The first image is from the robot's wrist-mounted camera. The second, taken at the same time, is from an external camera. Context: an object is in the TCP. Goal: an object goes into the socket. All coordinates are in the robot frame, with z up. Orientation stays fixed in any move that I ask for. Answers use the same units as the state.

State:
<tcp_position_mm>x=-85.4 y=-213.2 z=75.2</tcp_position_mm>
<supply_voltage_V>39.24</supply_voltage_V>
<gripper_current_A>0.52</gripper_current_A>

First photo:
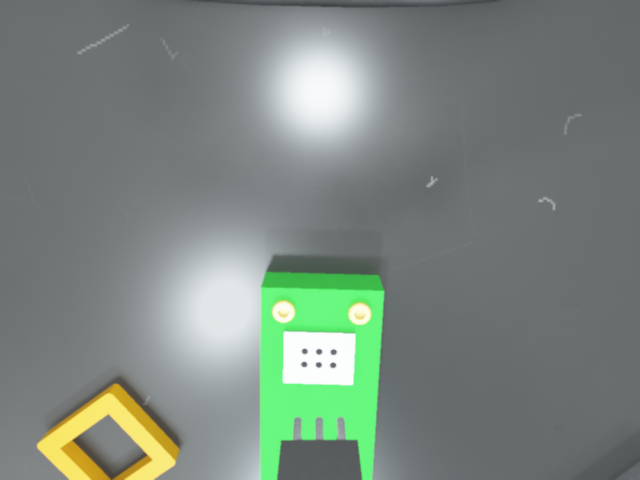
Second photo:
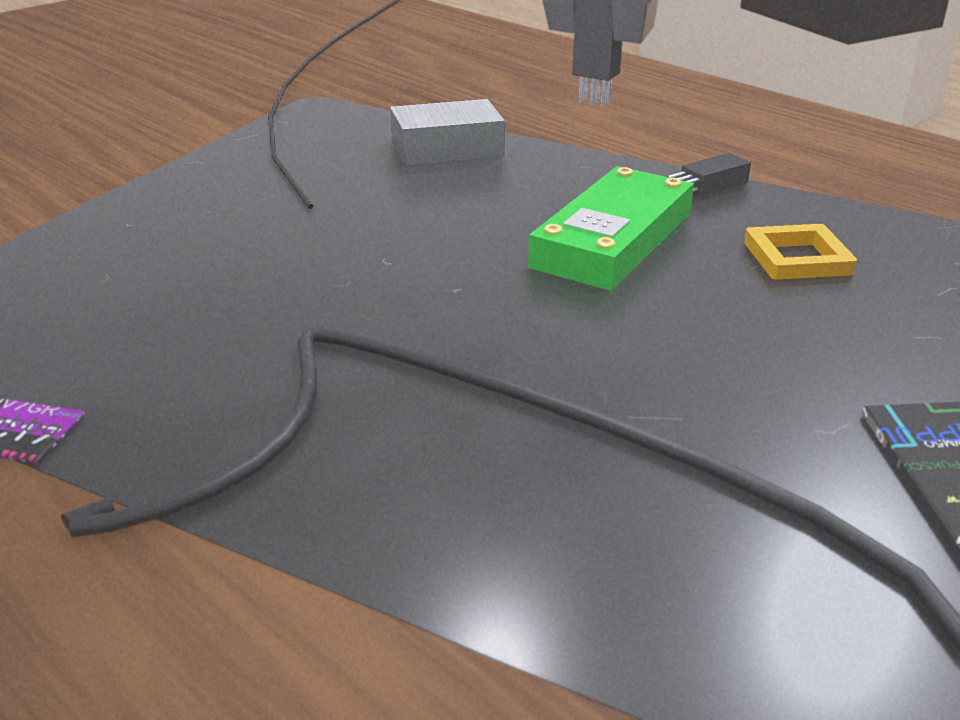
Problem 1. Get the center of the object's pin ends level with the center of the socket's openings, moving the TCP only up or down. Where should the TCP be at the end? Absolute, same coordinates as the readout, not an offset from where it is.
x=-85.4 y=-213.2 z=34.0

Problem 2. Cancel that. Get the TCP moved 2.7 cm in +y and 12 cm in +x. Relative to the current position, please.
x=120.0 y=27.0 z=0.0
